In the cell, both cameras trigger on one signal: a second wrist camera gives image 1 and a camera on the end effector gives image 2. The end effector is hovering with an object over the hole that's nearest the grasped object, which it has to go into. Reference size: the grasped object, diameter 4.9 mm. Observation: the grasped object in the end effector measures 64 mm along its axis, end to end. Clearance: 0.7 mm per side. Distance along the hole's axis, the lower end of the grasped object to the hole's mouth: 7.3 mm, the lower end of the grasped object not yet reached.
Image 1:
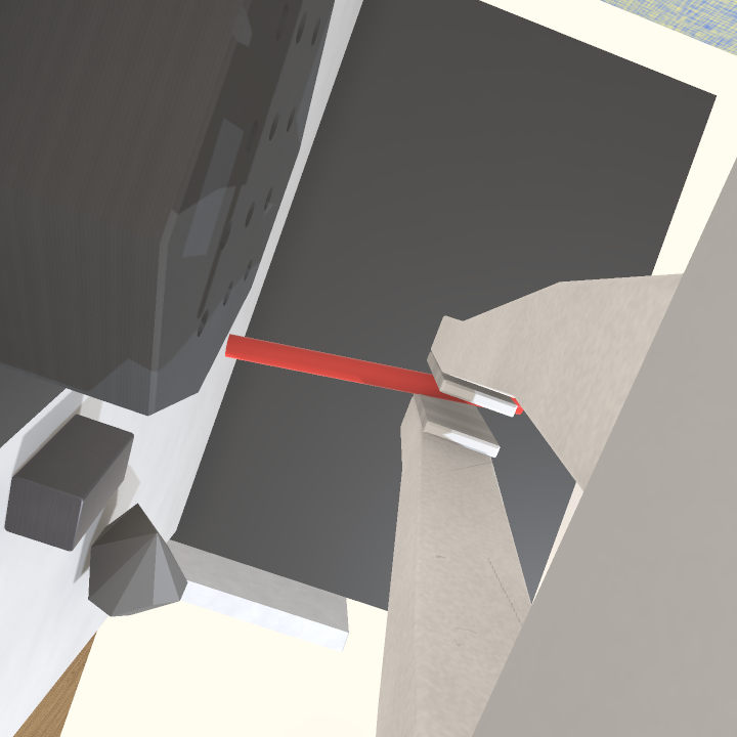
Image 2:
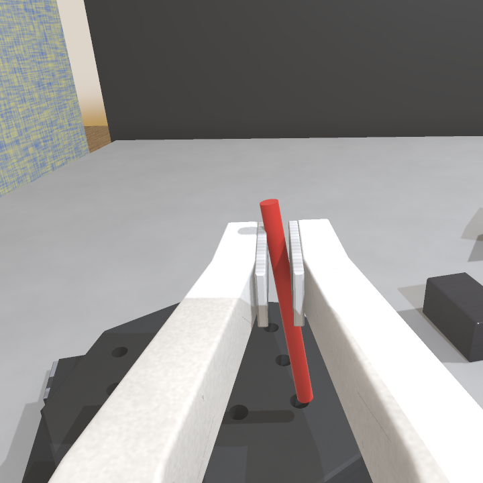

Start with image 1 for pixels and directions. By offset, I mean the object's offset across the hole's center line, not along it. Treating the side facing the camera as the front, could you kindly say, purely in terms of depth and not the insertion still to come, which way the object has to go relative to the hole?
Toward the back

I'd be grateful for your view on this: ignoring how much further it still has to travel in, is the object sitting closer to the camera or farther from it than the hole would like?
closer

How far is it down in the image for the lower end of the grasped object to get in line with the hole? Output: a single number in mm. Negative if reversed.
-2.7

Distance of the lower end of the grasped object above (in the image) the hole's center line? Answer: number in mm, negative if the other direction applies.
-2.7

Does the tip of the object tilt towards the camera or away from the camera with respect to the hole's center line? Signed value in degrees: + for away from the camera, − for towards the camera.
-1

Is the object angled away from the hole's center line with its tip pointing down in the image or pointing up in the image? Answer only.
Down
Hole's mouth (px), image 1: [202, 323]
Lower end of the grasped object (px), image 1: [227, 345]
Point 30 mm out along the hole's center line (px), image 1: [334, 369]
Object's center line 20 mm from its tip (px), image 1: [322, 364]
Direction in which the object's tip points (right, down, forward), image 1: [-0.98, -0.19, -0.10]
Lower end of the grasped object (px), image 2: [305, 397]
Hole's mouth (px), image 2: [299, 400]
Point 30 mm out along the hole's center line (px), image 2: [298, 325]
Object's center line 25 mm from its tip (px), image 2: [292, 329]
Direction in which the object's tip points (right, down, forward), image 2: [0.20, 0.91, 0.37]
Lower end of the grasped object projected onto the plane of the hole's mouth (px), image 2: [305, 414]
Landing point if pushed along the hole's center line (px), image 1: [194, 333]
